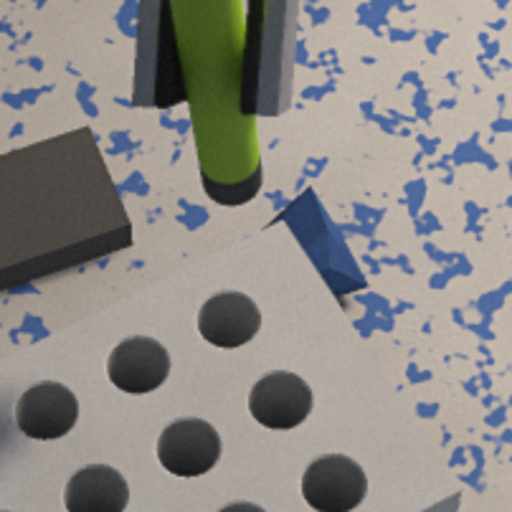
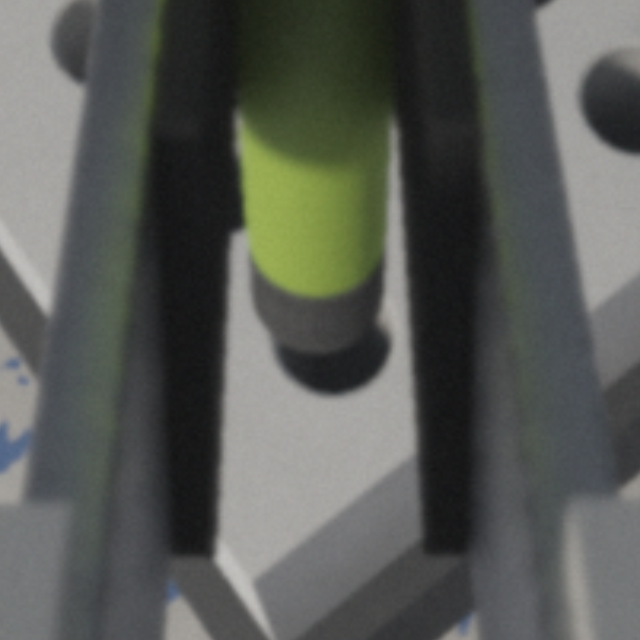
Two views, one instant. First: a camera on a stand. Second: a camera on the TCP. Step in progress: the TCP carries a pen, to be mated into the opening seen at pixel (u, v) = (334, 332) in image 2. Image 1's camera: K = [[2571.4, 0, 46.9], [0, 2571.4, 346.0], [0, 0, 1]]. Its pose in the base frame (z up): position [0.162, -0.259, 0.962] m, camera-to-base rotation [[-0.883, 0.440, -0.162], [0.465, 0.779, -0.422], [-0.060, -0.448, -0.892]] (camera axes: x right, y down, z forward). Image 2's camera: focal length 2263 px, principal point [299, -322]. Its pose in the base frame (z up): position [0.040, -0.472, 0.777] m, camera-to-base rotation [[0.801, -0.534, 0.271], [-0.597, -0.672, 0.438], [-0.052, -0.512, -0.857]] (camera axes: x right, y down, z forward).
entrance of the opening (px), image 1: [227, 319]
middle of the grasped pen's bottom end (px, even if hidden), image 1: [232, 180]
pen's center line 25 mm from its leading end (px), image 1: [223, 115]
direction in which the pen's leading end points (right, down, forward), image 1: [0.12, 0.31, 0.94]
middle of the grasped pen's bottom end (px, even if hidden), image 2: [317, 294]
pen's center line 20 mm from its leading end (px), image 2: [316, 160]
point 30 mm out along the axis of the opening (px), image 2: [318, 223]
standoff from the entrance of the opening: 34.4 mm
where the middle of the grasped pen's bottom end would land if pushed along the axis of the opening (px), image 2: [336, 410]
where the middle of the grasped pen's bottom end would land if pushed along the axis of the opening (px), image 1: [231, 285]
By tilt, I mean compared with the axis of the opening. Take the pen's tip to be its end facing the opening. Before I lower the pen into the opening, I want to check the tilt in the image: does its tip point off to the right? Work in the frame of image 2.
No
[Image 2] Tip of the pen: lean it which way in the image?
Right
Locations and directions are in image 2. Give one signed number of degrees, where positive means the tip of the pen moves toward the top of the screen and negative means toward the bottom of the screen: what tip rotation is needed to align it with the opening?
9
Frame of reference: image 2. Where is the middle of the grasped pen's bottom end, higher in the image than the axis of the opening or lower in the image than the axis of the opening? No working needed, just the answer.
lower
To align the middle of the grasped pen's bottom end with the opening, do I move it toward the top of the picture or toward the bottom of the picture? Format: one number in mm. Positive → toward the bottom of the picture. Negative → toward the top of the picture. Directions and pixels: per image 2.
-6.4
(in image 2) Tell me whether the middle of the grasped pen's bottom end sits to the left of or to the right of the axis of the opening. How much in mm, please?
right, 0.1 mm
